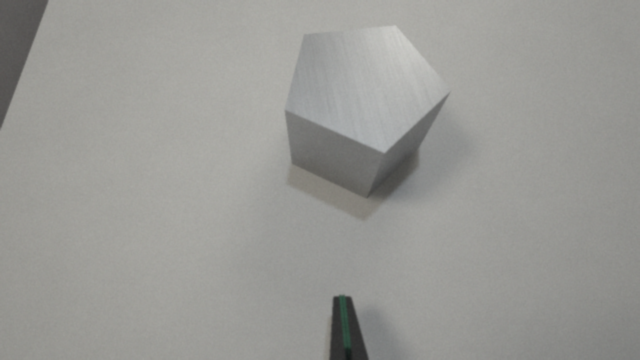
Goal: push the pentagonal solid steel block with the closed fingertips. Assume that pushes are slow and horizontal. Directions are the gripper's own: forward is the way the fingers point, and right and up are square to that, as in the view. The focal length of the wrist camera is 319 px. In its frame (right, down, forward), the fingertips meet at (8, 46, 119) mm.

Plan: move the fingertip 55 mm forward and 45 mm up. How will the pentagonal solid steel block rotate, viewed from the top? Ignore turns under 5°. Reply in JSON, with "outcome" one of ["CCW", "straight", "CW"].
{"outcome": "CW"}

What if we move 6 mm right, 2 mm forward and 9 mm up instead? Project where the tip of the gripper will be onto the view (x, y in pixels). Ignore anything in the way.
(358, 279)

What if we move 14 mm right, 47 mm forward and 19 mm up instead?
(365, 198)
